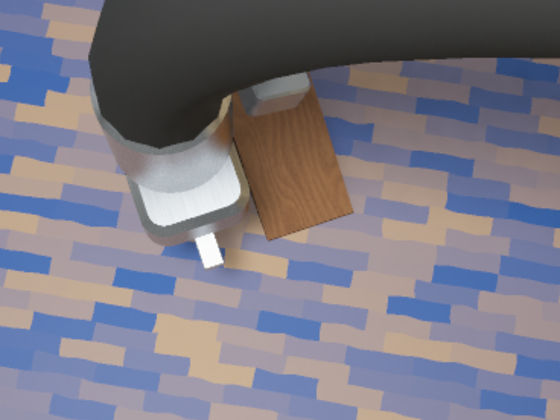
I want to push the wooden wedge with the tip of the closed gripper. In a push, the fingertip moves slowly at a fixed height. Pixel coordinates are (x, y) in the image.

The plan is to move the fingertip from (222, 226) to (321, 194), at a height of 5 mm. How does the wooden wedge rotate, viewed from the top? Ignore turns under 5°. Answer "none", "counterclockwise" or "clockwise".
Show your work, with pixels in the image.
In the image, it goes mostly right.
The center of mass is at (280, 139).
The push's line passes below the center of mass.
Pushing right, below the center of mass, turns it counterclockwise.
Answer: counterclockwise
